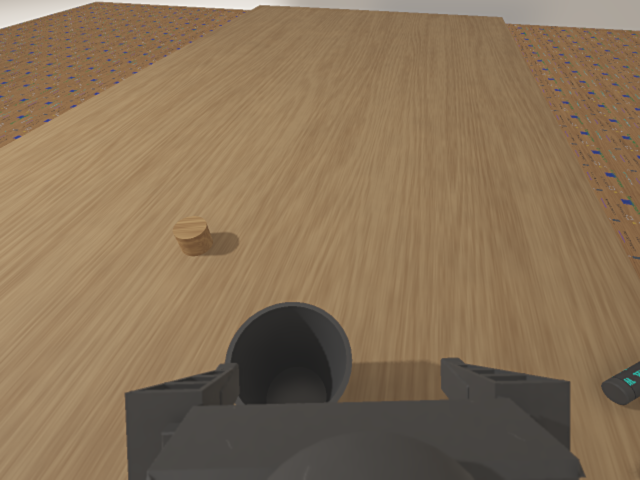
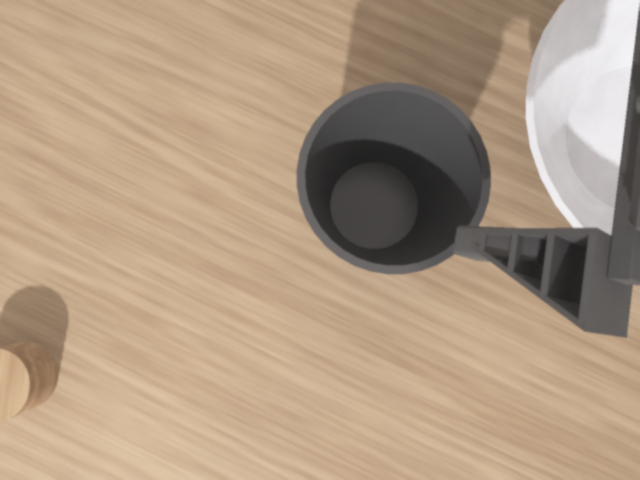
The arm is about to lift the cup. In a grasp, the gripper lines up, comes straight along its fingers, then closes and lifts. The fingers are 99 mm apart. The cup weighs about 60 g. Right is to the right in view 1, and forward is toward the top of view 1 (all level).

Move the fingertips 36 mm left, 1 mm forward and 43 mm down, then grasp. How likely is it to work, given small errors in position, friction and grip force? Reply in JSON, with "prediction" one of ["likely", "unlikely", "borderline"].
{"prediction": "borderline"}

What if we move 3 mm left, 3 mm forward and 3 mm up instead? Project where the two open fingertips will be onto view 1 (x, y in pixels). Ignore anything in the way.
(232, 370) and (434, 365)

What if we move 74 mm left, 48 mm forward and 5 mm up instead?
(126, 290) and (295, 287)

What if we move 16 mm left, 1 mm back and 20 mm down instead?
(217, 395) and (401, 390)

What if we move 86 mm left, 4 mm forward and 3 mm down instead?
(73, 374) and (268, 369)

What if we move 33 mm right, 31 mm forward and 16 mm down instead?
(308, 334) and (474, 330)

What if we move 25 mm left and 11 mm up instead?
(180, 370) and (393, 364)

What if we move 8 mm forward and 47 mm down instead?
(256, 393) and (416, 389)

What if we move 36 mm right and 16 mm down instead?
(313, 389) and (500, 385)
